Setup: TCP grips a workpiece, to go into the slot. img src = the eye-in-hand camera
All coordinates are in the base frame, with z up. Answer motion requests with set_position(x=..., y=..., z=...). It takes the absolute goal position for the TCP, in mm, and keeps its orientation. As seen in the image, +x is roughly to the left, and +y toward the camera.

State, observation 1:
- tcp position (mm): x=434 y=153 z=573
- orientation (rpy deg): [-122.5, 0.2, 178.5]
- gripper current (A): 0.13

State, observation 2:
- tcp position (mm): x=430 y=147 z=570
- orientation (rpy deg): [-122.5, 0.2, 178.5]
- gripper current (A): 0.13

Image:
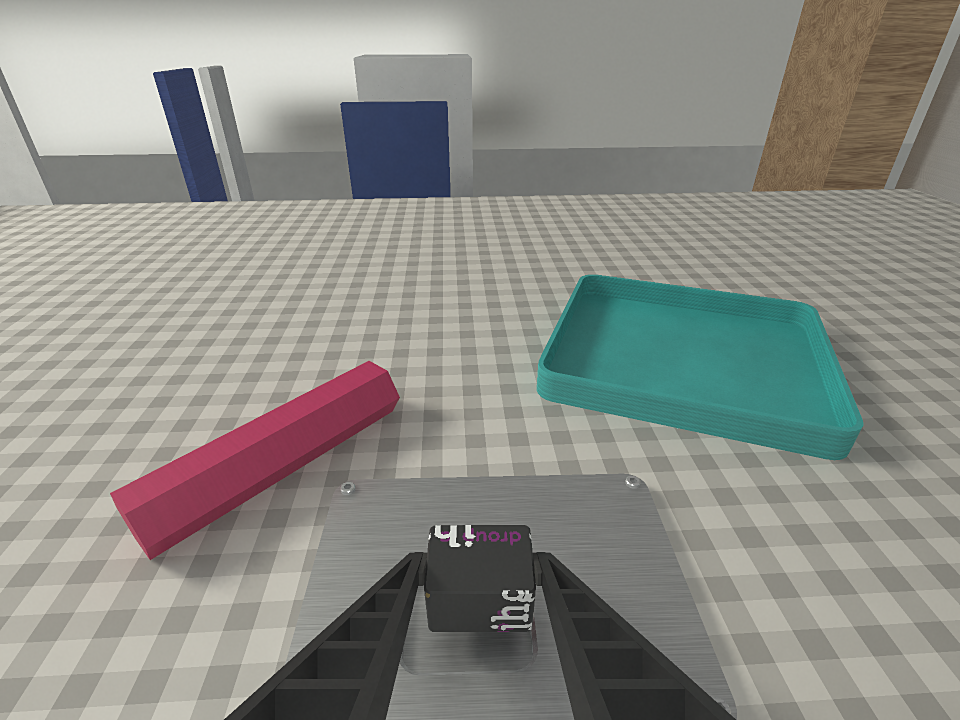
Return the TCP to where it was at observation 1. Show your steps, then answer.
Now at x=430 y=147 z=570
Move by x=4 y=6 z=3
x: 430 + 4 = 434
y: 147 + 6 = 153
z: 570 + 3 = 573
Answer: set_position(x=434, y=153, z=573)

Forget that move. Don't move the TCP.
set_position(x=430, y=147, z=570)

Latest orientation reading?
[-122.5, 0.2, 178.5]
